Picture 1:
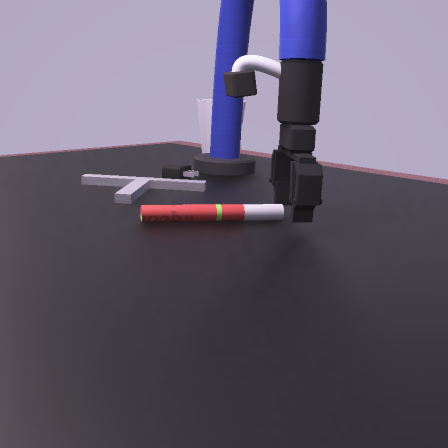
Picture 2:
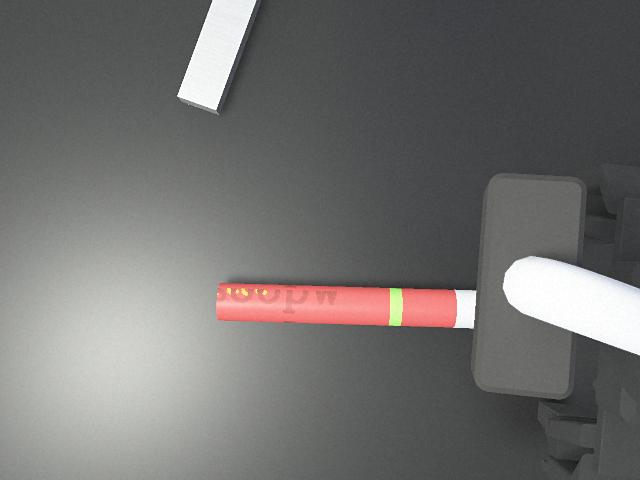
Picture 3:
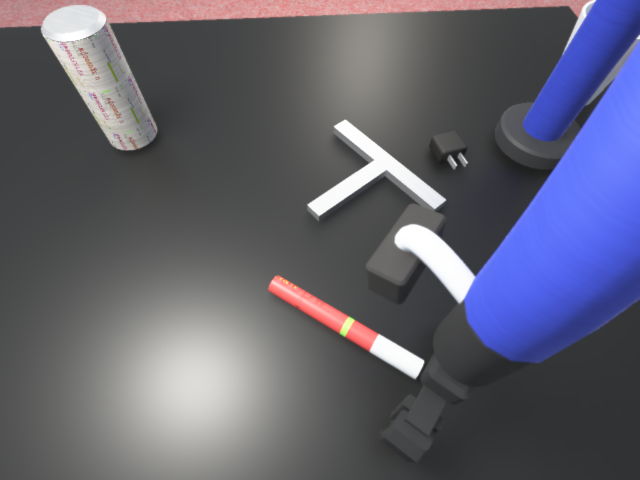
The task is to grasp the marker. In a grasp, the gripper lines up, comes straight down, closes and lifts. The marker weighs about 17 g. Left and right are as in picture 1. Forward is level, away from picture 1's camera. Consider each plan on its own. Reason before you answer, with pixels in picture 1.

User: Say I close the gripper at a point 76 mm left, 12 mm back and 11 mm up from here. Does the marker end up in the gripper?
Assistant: Open fingertips: (211, 194) and (220, 208)
Their height above the table: 20 mm
Way in: clear.
Between the pads: nothing. They close 4 mm short of it.
Answer: No

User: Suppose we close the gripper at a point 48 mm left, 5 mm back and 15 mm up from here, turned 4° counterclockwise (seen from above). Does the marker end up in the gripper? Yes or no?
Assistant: Open fingertips: (236, 190) and (253, 203)
Their height above the table: 24 mm
Way in: clear.
Between the pads: nothing. They close 8 mm short of it.
Answer: No

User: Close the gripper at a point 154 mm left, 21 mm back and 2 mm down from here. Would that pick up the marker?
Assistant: Open fingertips: (134, 205) and (134, 221)
Their height above the table: 7 mm
Way in: clear.
The fingers overlap it by 9 mm from their tips.
Width at the pads: 15 mm
Once gripped, the pads press on it head-on.
Weight: about 17 g
Center of mass: (213, 212), 70 mm horizontally from the middle of where it's gripped
The pads can hold that.
Answer: Yes

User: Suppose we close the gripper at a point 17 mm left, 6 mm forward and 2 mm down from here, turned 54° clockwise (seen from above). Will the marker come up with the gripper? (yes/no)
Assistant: Open fingertips: (250, 216) and (296, 208)
Their height above the table: 7 mm
Way in: a finger hits the marker at (243, 208).
Answer: no

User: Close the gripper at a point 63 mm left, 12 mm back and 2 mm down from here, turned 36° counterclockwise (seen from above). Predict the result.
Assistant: Open fingertips: (205, 208) and (254, 221)
Their height above the table: 6 mm
Way in: clear.
The fingers overlap it by 10 mm from their tips.
Width at the pads: 29 mm
Once gripped, the pads press on it head-on.
Weight: about 17 g
Center of mass: (213, 212), 14 mm horizontally from the middle of where it's gripped
The pads can hold that.
Answer: It's held firmly, and lifts cleanly.
